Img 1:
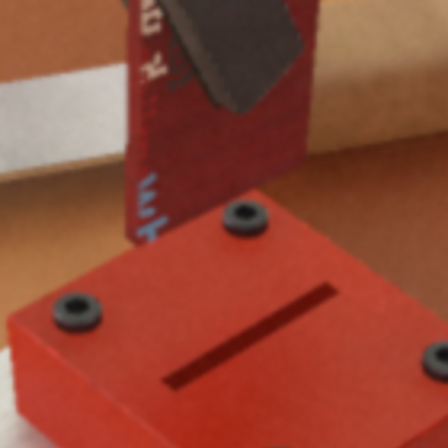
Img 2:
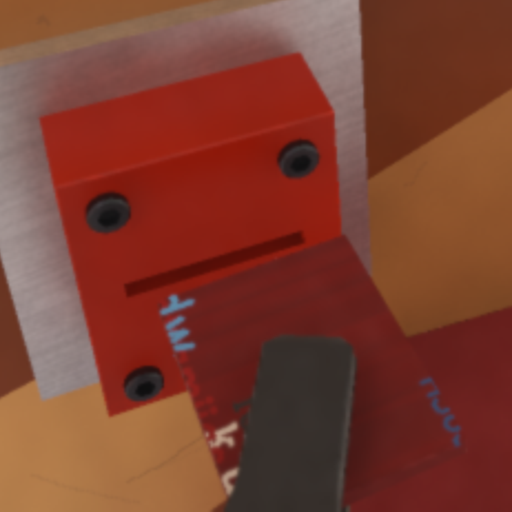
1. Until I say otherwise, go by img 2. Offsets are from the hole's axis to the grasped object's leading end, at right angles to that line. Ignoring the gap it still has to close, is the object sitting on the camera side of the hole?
Yes
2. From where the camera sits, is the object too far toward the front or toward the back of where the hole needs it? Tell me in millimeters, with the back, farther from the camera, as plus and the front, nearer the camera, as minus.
-8.0 mm
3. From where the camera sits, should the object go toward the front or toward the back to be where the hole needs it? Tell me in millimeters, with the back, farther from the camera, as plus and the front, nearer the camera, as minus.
+8.0 mm
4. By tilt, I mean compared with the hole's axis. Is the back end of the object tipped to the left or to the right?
right
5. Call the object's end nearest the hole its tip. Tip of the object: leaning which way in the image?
Left
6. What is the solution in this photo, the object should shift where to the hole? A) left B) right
A
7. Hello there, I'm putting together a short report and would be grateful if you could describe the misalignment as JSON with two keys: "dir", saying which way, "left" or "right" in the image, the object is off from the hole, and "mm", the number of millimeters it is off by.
{"dir": "right", "mm": 3.9}
